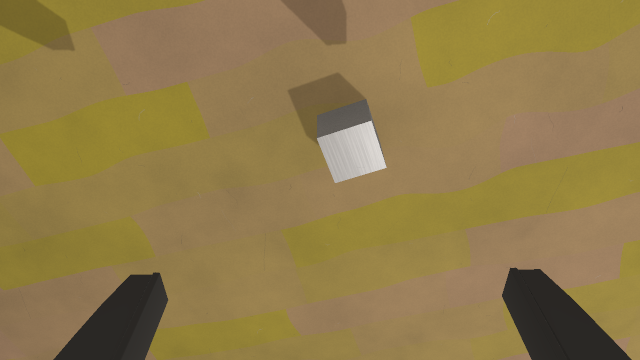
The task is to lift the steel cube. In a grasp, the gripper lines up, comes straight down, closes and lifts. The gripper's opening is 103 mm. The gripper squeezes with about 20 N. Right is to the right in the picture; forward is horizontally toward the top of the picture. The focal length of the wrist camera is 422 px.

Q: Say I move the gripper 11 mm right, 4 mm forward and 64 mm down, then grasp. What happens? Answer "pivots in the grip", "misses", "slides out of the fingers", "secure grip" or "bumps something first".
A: misses
